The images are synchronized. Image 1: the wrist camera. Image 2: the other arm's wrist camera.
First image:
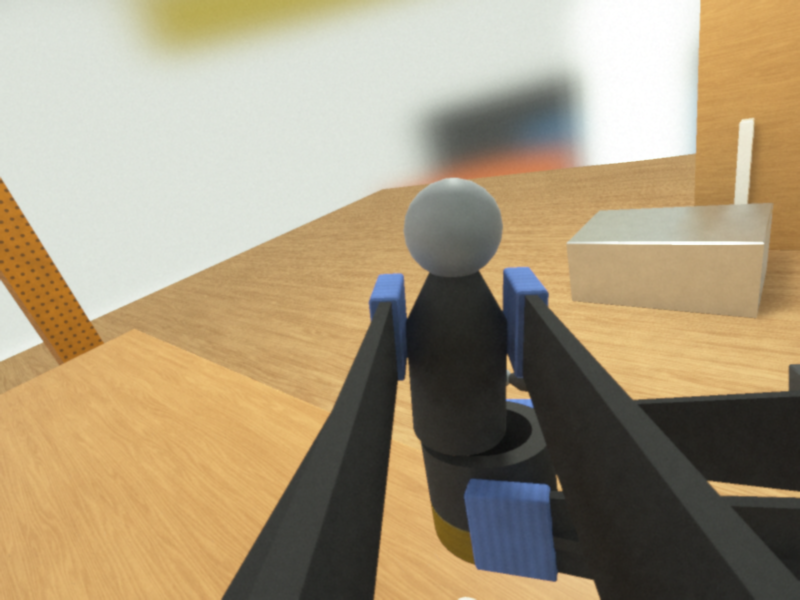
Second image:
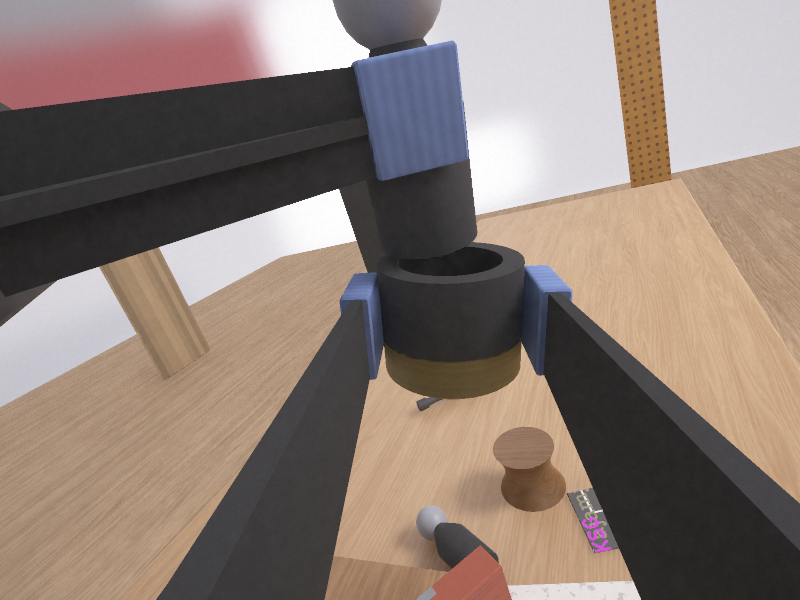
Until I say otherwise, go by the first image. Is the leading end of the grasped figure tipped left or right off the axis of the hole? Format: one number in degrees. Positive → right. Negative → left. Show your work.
Leading end at [458, 425]
50 mm back along its center line: [453, 252]
If it were straight, that would be at [433, 249]
The difference has a component of 19.3 px right
At about 4.04 px/mm, that's 19.3 / 4.04 = 4.8 mm
Its tail end leans asin(4.8 / 50) = 6° that way, so its leading end points left
So: -6
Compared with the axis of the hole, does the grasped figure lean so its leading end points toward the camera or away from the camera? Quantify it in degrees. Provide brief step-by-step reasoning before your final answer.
If it were straight, the grasped figure would be seen about 61° from end-on
It's seen about 53° from end-on
Its tail end leans 61 - 53 = 8° toward the camera, so its leading end points away from the camera
So: 8 deg away
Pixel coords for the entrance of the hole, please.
[483, 429]
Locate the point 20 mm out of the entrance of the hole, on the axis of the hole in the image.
[475, 364]
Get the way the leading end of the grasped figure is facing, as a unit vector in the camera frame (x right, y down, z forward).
[0.07, 0.93, 0.35]
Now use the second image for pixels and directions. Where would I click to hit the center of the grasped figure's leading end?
[428, 240]
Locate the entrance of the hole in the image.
[449, 259]
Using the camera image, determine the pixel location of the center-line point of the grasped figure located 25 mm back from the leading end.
[412, 143]
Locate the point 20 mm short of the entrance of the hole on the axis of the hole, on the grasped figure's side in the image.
[447, 178]
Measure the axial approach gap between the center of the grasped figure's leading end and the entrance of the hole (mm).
3.9
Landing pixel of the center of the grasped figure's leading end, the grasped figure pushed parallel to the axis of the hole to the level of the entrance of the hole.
[429, 254]
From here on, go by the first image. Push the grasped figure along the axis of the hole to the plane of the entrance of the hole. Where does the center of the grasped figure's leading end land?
[460, 437]
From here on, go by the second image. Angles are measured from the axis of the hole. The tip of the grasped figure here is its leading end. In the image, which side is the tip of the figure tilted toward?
Right
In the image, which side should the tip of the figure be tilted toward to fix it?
Left
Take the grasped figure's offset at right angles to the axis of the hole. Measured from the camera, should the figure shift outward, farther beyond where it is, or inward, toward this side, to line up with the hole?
Inward
